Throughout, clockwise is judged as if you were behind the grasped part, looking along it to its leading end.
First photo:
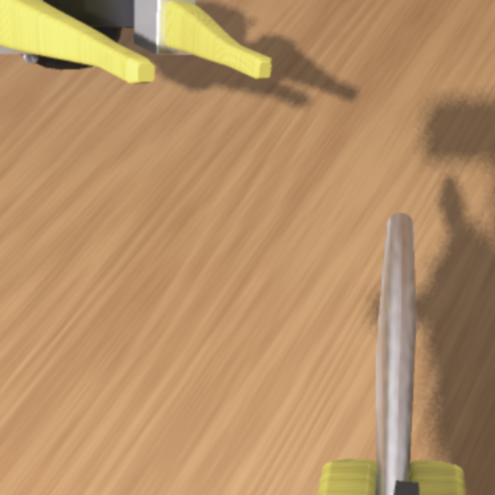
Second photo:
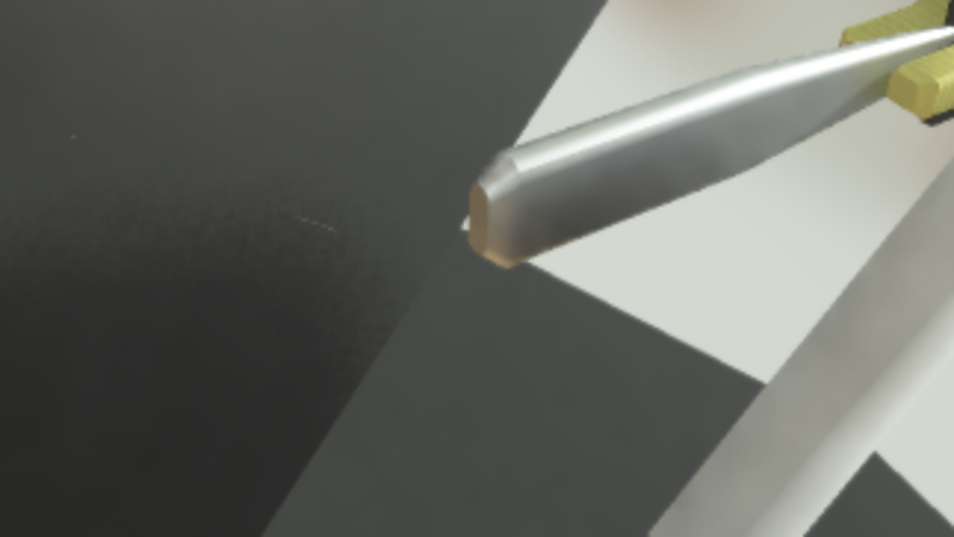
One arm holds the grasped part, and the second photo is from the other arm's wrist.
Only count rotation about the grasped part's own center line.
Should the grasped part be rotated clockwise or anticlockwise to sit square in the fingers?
anticlockwise
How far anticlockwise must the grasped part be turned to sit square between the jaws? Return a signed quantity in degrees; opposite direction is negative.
7
